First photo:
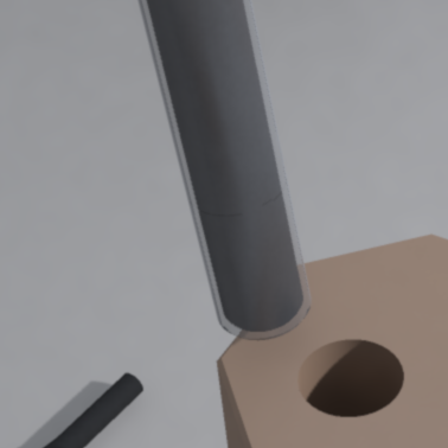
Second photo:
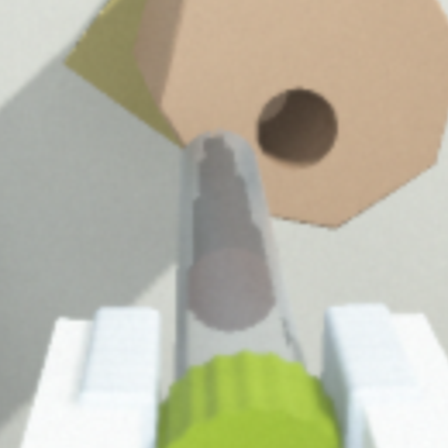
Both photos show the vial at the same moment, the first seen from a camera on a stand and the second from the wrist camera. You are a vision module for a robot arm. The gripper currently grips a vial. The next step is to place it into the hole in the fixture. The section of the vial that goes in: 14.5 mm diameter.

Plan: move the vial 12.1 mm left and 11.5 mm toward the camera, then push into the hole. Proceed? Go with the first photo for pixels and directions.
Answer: Not yet. That move goes the wrong way. Swing the vial's back end 5.4° right and 4.1° toward the camera, pivoting on its leading end. Shift the vial 12.1 mm right and 11.5 mm toward the camera. Then slide it straight in.
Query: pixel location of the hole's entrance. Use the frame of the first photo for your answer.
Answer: [350, 377]
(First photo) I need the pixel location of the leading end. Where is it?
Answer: [265, 311]
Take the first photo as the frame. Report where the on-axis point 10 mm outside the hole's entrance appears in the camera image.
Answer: [348, 330]
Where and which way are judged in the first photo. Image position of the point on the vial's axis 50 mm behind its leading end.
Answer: [202, 32]
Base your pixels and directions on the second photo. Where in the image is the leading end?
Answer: [218, 166]
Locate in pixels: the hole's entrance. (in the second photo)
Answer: [297, 129]
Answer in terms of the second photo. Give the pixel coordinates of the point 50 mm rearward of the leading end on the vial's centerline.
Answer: [228, 264]
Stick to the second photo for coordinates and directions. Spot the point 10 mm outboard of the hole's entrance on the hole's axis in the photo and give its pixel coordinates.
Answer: [308, 139]
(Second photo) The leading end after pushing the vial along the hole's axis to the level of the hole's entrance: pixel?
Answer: [215, 161]
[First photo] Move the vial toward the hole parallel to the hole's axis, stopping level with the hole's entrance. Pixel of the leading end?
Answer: [267, 329]
